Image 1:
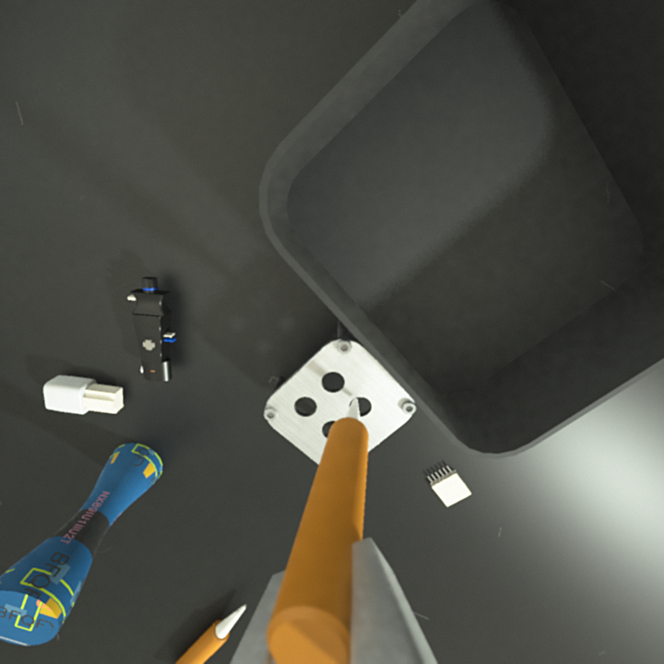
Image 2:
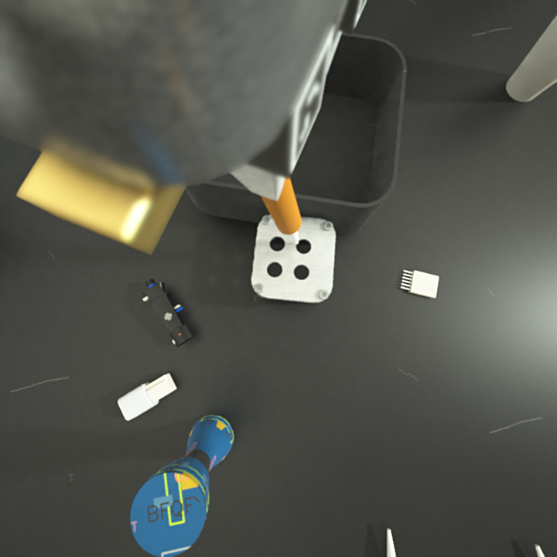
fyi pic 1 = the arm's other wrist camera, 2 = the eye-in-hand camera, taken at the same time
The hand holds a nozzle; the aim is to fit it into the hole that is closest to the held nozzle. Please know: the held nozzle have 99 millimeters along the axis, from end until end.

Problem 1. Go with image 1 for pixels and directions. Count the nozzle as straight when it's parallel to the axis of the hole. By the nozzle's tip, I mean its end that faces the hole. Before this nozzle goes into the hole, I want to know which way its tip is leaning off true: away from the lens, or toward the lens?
Away from the lens
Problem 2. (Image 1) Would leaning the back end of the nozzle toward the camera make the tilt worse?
Yes
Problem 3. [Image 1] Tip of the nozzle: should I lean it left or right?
Left.
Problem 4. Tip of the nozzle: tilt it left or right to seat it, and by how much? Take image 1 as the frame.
Left by 6.6°
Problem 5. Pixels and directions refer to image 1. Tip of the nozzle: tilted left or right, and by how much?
Right by 6.6°
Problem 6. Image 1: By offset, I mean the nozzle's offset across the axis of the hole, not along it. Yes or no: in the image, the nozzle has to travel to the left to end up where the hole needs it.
No
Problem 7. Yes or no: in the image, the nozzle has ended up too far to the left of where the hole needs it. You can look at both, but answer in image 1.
Yes
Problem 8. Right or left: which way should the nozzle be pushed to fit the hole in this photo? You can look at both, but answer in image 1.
It should be pushed to the right.
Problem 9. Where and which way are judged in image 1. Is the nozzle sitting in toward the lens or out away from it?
in
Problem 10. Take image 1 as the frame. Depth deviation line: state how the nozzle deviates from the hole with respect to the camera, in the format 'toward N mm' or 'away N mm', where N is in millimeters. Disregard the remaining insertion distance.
toward 4.7 mm
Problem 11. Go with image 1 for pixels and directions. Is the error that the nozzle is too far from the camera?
No
